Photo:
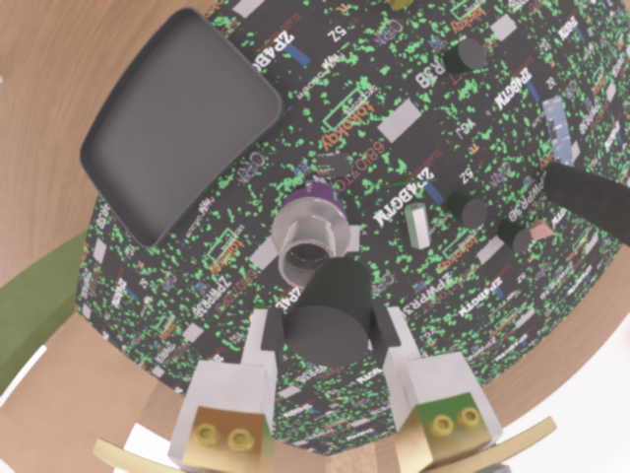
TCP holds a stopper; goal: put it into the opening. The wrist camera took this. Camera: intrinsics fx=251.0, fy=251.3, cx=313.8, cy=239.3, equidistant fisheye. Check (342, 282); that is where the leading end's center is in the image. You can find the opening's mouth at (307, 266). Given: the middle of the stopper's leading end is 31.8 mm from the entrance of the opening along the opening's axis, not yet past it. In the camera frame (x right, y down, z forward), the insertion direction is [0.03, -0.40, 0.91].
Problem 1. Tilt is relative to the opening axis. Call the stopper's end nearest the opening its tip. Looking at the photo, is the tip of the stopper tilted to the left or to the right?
To the right.

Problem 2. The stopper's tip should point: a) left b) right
a

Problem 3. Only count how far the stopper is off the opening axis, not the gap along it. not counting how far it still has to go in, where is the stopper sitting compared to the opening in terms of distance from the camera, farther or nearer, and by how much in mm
nearer, 8.8 mm

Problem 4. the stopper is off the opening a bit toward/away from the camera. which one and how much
toward, 8.8 mm

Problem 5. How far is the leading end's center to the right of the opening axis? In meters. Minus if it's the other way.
0.0193

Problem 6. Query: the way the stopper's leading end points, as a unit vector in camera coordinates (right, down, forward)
[0.26, -0.40, 0.88]

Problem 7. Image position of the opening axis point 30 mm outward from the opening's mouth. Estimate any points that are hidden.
(303, 295)

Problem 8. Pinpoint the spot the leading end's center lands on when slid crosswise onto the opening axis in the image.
(303, 297)

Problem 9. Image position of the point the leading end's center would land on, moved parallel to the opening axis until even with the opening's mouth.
(338, 253)

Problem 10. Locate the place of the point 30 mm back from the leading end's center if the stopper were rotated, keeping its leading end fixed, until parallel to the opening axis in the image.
(347, 324)
